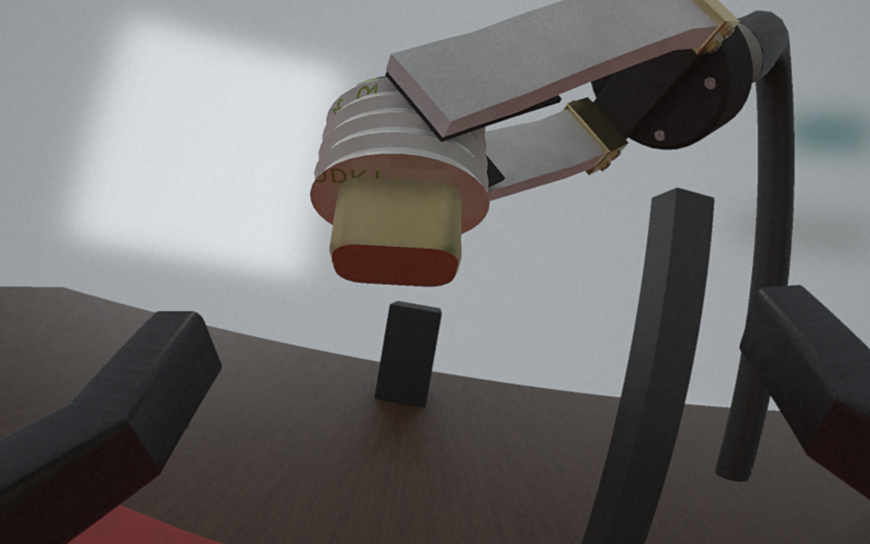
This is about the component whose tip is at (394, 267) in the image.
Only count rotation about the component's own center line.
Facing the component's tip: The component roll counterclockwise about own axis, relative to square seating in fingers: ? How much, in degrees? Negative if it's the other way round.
13.0

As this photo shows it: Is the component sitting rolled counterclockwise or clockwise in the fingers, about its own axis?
counterclockwise
